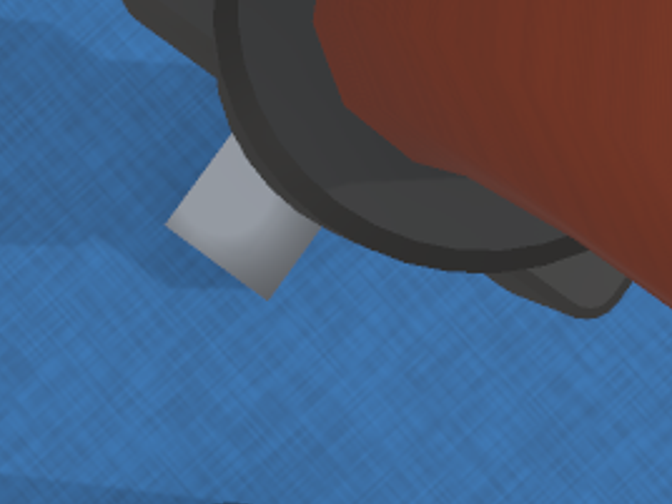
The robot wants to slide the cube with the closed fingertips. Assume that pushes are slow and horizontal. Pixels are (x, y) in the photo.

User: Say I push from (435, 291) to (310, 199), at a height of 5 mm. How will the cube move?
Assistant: It slides, and turns counterclockwise by about 15° (seen from above).
